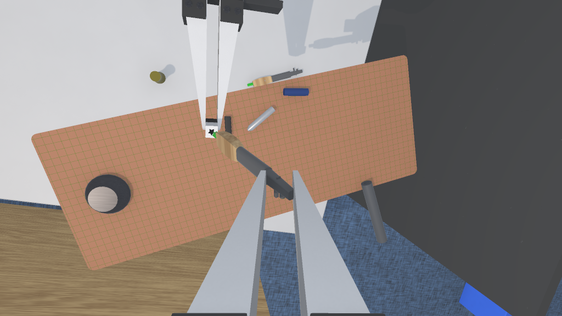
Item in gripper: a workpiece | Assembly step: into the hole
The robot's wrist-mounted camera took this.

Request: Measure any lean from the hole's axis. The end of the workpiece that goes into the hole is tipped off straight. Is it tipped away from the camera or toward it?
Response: toward
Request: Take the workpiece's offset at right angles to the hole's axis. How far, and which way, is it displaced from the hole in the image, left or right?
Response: 2.2 mm right
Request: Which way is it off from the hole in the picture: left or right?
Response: Right
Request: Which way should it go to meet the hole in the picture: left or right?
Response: Left
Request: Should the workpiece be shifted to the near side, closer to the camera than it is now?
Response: No
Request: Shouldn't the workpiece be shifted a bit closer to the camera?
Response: No
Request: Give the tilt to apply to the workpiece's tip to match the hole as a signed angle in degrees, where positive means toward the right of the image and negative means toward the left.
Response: +20°
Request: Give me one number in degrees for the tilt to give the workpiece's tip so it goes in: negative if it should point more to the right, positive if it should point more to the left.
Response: -20°
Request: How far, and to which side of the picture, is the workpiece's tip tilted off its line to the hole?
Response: 20° to the left
